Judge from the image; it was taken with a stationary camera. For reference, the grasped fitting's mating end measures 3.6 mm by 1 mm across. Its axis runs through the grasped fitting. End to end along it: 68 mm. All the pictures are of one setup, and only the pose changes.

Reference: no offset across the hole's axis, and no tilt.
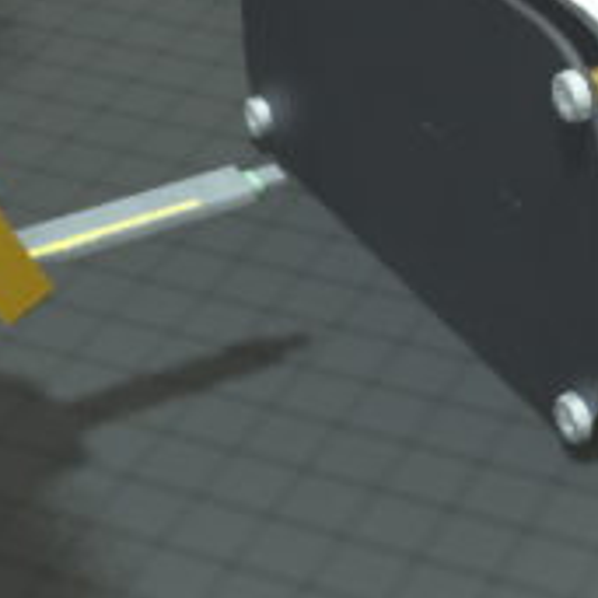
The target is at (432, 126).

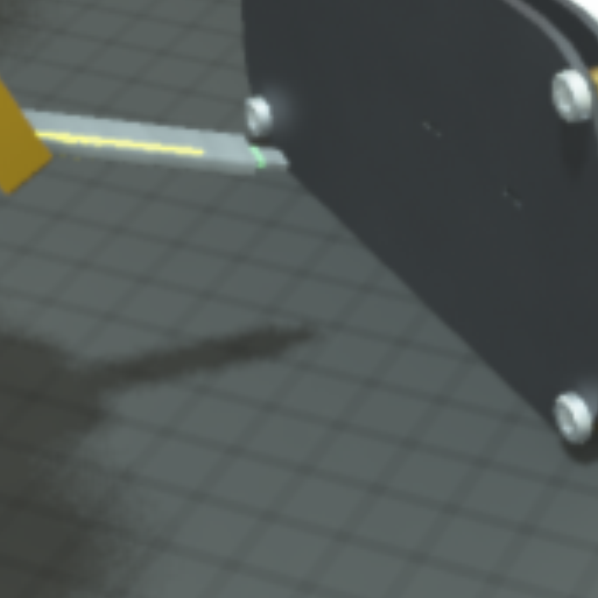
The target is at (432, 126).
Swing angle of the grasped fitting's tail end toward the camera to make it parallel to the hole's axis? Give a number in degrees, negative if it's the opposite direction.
-8
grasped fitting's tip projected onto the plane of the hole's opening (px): (430, 115)

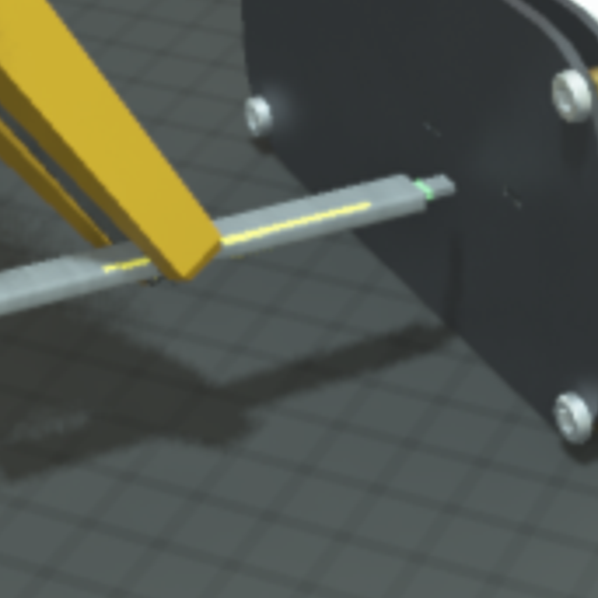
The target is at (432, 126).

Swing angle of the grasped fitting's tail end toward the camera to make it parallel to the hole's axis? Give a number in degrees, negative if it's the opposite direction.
0
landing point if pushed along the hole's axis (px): (462, 179)

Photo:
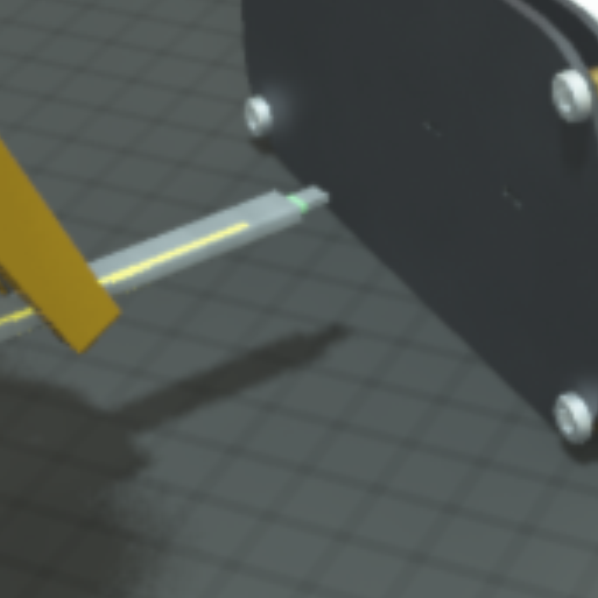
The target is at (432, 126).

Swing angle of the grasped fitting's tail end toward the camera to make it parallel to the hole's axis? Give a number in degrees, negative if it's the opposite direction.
-5
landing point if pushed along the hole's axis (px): (433, 159)

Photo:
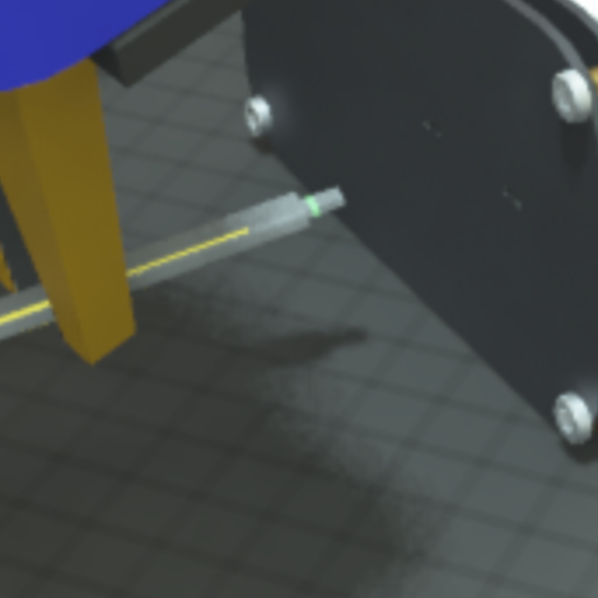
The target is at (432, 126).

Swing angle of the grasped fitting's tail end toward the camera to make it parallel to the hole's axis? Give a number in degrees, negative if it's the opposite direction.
17
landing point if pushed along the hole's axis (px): (442, 164)

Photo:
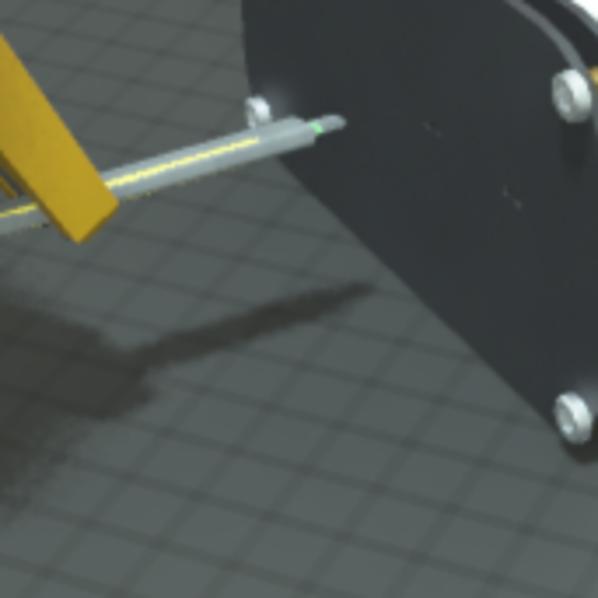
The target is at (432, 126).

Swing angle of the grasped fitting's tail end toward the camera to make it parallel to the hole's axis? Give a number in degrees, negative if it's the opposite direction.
0
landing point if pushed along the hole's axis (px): (408, 99)

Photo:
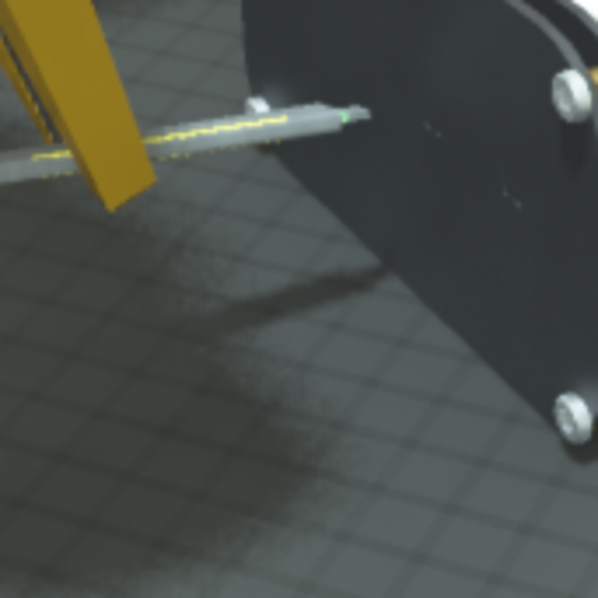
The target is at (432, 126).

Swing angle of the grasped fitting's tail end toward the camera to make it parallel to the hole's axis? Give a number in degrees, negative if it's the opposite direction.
-6
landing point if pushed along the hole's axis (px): (399, 101)

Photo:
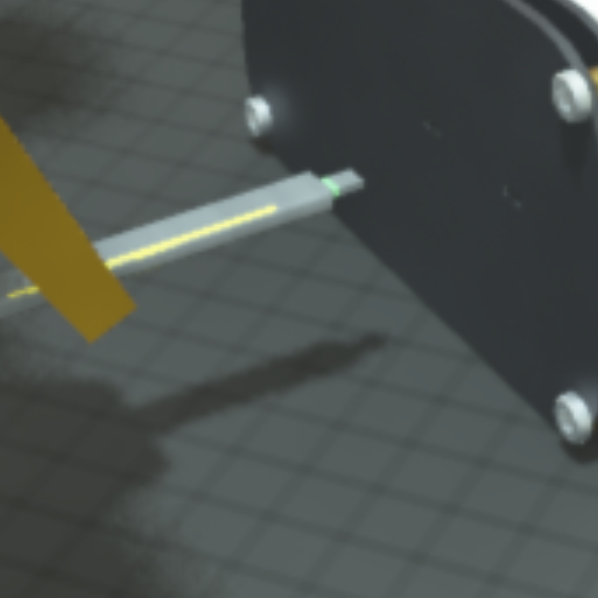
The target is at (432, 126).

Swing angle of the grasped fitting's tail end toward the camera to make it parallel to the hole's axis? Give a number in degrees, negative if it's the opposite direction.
1
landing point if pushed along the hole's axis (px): (452, 148)
